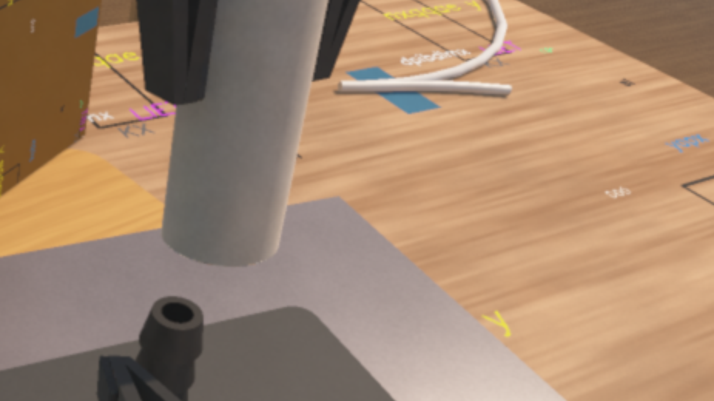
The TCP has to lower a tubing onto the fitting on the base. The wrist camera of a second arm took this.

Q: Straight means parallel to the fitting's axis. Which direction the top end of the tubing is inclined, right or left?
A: It is inclined to the left.
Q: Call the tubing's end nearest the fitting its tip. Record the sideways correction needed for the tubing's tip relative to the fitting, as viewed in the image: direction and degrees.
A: Left, 4°
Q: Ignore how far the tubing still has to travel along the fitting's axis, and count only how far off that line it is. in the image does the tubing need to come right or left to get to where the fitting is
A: left
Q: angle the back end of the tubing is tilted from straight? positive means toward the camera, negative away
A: -7°
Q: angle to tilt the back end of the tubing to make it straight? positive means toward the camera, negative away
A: +7°
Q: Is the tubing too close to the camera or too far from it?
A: Too close
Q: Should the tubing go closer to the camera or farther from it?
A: Farther
